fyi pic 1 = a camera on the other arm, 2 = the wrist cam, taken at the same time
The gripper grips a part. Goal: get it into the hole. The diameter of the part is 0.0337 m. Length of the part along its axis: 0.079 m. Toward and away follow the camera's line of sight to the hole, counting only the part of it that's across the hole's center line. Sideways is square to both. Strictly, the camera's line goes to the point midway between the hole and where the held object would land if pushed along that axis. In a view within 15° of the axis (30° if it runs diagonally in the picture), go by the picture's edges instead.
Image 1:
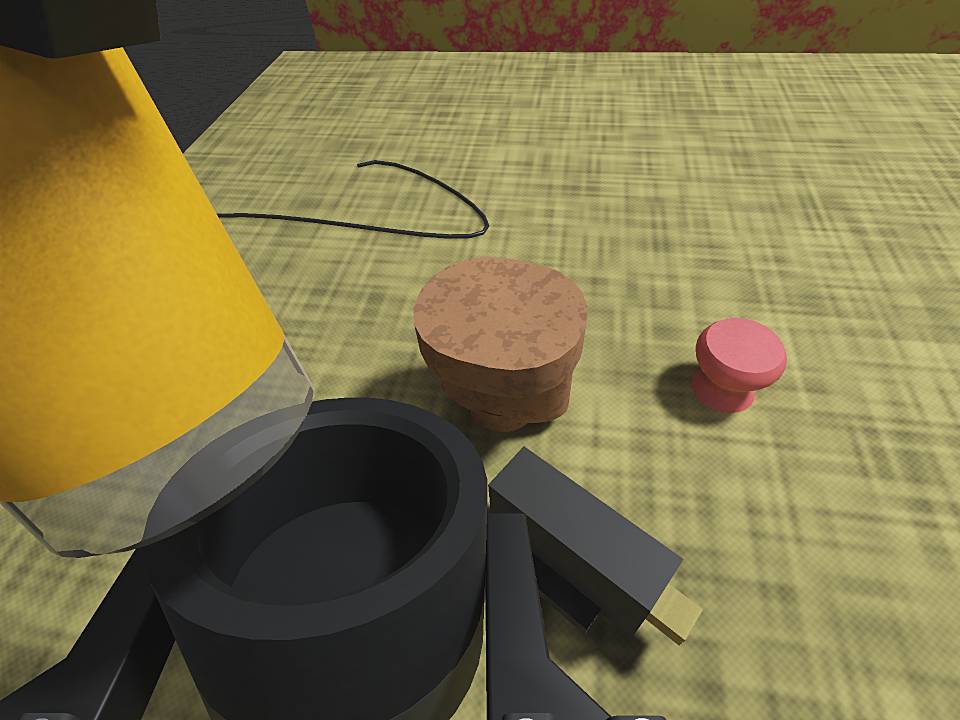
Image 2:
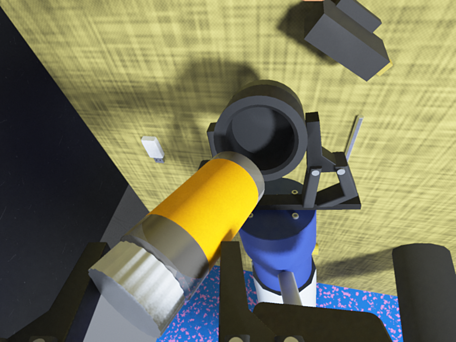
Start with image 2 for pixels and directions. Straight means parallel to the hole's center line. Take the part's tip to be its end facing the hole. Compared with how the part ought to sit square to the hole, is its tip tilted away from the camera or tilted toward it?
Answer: Toward it
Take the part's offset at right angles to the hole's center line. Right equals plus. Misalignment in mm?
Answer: -6.5 mm
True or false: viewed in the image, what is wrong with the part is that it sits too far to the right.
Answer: False
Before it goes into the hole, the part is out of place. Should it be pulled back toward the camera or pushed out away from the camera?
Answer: Pulled back
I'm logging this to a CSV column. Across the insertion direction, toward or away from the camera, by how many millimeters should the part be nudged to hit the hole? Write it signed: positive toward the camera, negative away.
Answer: 15.5
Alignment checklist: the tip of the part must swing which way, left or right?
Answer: left
